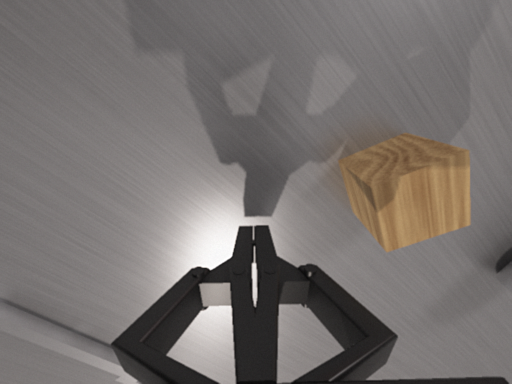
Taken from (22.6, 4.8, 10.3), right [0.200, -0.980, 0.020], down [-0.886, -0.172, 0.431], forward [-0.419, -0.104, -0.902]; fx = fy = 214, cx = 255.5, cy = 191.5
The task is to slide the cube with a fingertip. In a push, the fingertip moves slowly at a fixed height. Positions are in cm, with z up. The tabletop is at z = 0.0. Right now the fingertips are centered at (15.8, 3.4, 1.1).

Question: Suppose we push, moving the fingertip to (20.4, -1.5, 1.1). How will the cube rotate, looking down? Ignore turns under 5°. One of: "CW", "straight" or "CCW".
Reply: CW
